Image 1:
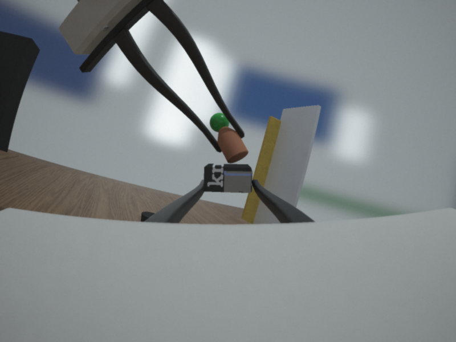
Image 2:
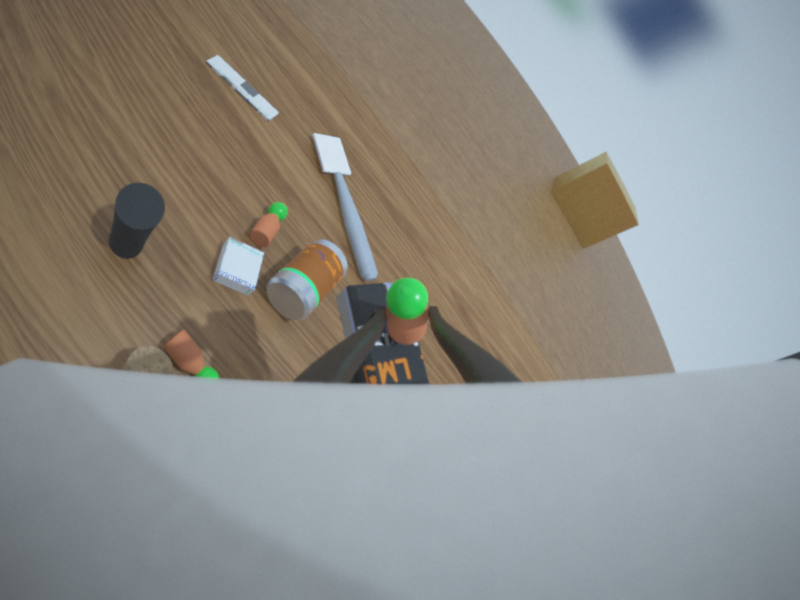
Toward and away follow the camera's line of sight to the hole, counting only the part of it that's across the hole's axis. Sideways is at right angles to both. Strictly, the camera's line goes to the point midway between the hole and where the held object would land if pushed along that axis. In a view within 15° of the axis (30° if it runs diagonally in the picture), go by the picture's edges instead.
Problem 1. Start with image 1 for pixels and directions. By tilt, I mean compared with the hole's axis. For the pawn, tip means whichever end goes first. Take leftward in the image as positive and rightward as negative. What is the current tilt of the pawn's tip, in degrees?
-28°
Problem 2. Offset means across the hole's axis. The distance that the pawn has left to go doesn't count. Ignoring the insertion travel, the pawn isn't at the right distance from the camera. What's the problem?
It's too close to the camera.
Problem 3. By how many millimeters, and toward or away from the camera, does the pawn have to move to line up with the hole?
2.9 mm away from the camera.
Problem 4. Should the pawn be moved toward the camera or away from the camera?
away from the camera
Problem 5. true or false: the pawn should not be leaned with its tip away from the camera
false
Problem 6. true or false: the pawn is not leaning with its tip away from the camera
true
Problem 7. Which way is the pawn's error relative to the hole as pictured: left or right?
Right
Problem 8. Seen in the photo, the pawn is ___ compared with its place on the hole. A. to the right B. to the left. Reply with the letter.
A
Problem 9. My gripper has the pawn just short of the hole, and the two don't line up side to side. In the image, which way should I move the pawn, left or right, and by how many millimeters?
Left, 5.2 mm
